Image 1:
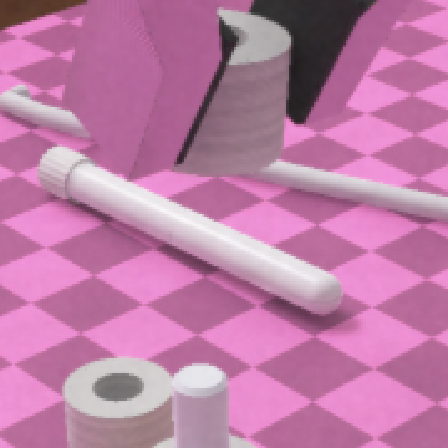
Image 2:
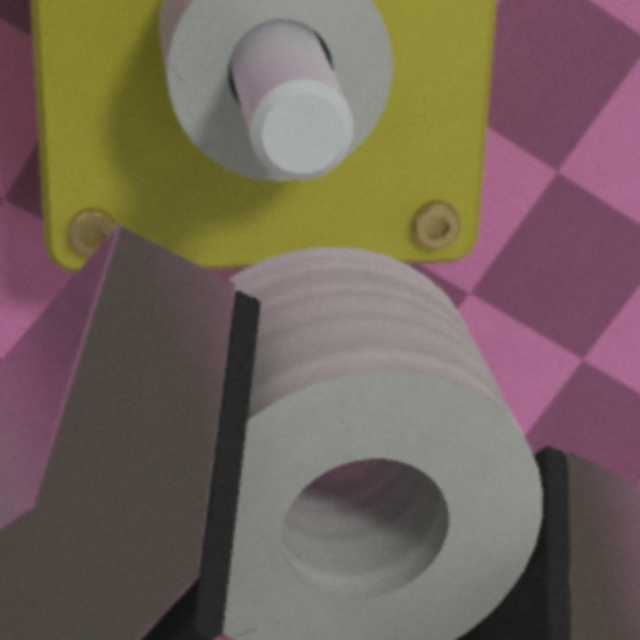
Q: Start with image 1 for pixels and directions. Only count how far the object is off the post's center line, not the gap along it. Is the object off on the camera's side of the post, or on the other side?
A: the camera's side
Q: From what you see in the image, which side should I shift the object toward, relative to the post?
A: The left
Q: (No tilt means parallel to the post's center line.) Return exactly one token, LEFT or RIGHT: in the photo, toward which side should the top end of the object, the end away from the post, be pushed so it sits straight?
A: LEFT
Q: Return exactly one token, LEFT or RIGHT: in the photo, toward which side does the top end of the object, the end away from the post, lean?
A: RIGHT
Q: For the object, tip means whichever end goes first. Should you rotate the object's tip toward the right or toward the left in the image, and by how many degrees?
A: Toward the right, 4°
